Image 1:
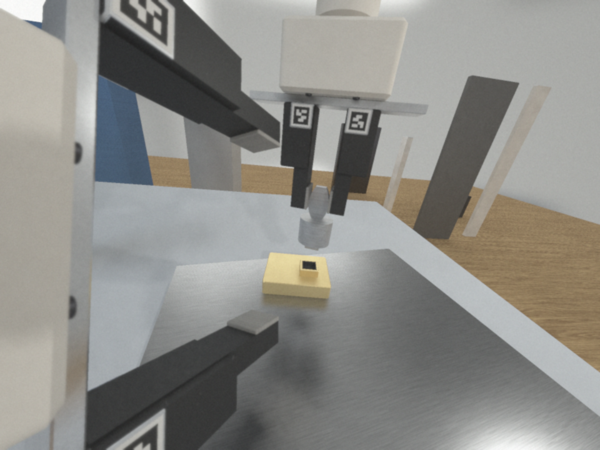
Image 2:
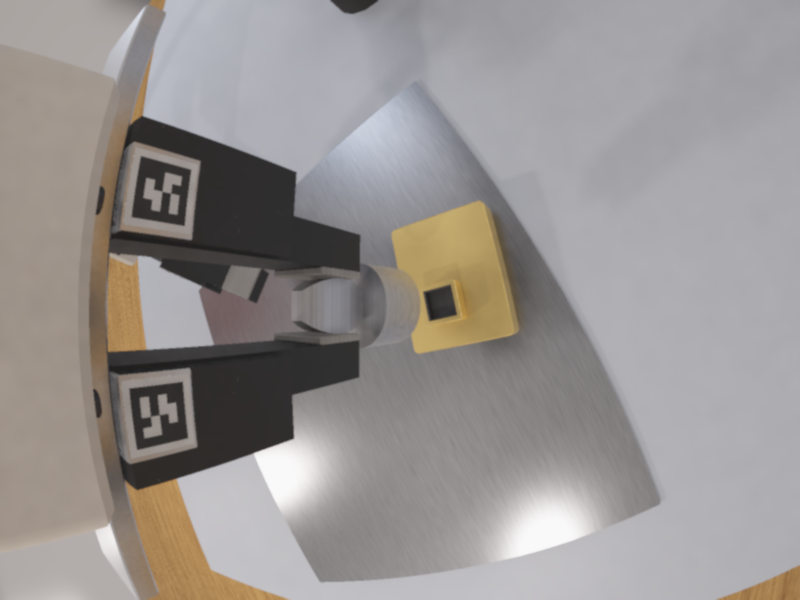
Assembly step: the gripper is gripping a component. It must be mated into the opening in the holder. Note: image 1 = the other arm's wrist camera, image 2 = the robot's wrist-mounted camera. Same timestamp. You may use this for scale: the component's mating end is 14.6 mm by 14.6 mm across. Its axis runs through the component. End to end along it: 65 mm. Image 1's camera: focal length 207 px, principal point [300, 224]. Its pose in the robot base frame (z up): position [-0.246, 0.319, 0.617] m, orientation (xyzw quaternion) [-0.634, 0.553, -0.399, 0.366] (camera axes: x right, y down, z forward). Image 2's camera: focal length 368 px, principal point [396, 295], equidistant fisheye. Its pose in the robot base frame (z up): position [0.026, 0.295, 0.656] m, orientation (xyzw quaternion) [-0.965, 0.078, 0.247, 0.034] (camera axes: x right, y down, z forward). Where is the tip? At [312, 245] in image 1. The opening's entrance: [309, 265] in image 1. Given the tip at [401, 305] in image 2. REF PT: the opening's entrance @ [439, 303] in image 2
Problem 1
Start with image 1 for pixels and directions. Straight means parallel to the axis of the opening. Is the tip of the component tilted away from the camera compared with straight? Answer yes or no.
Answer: yes

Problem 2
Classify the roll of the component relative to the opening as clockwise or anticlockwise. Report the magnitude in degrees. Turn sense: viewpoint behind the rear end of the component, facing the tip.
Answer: Clockwise, 13 degrees

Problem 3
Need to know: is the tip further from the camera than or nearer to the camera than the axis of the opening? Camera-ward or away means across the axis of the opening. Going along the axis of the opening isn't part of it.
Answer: Nearer

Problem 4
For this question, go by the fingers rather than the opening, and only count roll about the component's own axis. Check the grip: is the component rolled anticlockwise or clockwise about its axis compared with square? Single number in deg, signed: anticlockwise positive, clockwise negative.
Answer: 0
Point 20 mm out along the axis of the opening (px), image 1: [311, 250]
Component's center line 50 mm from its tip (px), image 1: [319, 202]
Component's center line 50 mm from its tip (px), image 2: [328, 305]
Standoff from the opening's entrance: 30 mm
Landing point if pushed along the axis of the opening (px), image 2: [427, 305]
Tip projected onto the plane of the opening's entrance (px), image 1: [309, 268]

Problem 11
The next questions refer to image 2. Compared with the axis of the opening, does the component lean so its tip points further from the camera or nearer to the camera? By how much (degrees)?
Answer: Nearer, 2 degrees

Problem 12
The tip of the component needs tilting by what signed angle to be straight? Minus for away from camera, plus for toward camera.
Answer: -2°

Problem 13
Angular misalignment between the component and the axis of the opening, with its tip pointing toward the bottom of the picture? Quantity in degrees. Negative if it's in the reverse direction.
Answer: 0
